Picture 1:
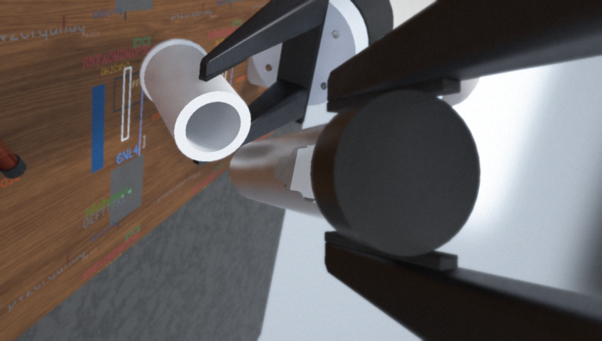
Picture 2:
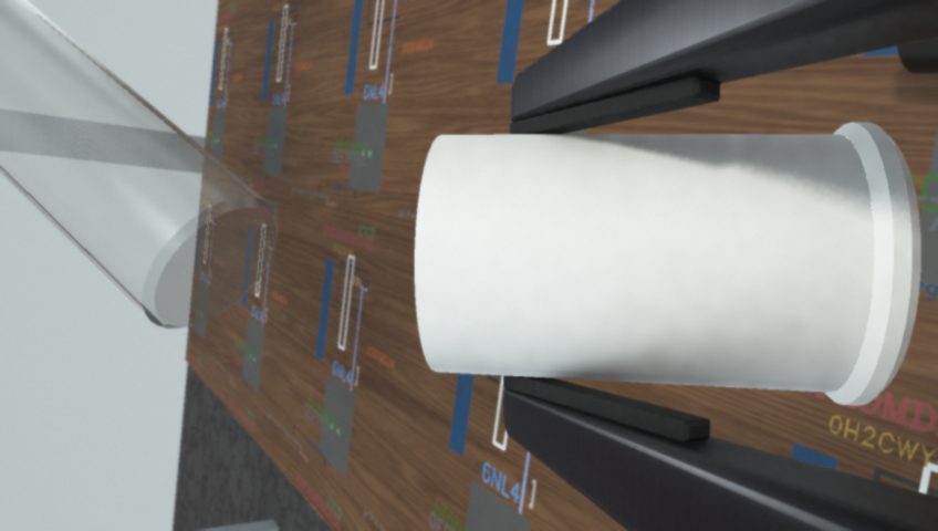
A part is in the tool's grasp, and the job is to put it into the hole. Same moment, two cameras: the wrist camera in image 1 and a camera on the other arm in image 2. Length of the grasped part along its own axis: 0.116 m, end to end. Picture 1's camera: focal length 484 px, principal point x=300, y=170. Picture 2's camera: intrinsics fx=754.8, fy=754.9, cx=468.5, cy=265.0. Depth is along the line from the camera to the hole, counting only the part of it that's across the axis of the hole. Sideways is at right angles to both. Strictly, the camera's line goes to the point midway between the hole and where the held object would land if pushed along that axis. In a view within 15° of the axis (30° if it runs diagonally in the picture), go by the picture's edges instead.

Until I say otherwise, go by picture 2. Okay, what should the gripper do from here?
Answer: Swing the part's tail end 34° down in the image and 13° closer to the camera, pivoting on its tip. Move the part 3.0 mm up in the image and 7.7 mm farther from the camera. Then push it straight in.
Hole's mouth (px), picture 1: x=213, y=127
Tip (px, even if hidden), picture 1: x=258, y=170
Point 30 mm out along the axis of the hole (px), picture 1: x=240, y=165
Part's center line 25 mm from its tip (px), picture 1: x=274, y=170
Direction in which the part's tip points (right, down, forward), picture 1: [-0.30, 0.00, 0.95]
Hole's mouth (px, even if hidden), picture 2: x=442, y=253
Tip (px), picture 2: x=219, y=268
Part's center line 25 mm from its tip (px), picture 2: x=113, y=172
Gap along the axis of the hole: 30.8 mm
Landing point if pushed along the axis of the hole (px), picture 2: x=430, y=274
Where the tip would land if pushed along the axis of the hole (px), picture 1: x=230, y=132
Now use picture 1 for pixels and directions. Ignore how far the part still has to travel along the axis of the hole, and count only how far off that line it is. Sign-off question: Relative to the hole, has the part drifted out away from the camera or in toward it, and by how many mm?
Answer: Out away from the camera, 6.8 mm
